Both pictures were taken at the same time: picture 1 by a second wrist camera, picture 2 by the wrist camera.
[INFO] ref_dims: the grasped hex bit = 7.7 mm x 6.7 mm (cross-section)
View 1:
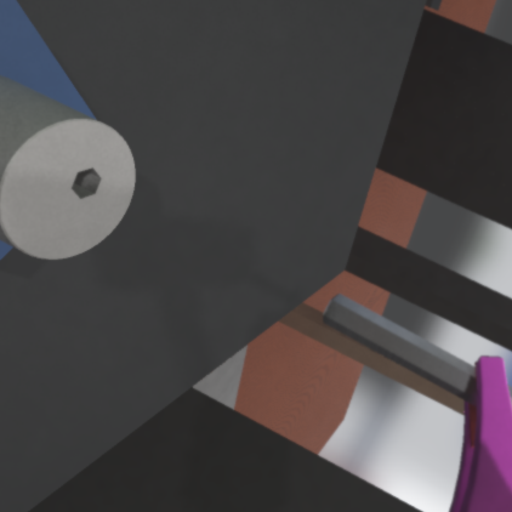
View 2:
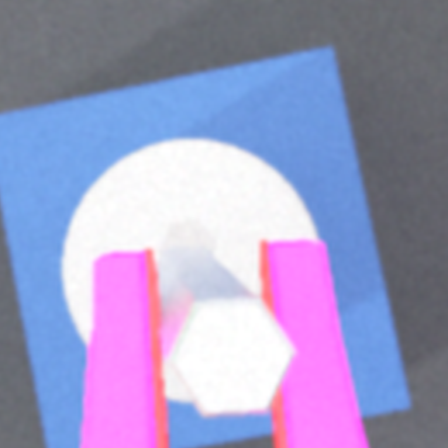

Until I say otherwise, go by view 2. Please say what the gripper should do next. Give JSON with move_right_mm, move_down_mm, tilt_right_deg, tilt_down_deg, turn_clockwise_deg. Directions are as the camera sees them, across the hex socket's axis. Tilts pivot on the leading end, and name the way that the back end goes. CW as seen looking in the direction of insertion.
{"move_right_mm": -0.4, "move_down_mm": -0.5, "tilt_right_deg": -3, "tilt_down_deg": -1, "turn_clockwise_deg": -7}
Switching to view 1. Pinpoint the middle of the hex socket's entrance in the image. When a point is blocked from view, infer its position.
(86, 183)
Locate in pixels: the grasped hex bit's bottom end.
(329, 307)
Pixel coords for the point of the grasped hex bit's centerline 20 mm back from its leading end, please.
(406, 348)
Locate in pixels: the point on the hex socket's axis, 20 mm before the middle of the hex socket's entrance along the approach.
(154, 216)
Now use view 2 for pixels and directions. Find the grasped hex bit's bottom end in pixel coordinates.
(186, 281)
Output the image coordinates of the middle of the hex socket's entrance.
(188, 245)
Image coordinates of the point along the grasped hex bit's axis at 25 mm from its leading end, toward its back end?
(200, 305)
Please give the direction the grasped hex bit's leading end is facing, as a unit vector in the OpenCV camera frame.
[0.05, 0.09, 1.00]
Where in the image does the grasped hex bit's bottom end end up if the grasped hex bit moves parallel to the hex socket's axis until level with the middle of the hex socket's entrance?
(190, 249)
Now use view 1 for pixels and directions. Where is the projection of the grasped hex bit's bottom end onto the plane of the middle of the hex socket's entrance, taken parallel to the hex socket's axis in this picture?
(85, 185)
